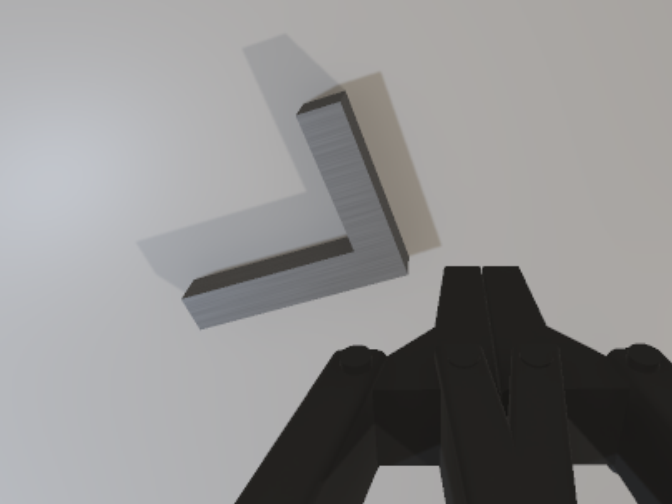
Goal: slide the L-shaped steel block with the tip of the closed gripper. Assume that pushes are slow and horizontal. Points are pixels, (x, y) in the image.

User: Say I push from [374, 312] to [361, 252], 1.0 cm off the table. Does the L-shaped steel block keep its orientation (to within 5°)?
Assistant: No.
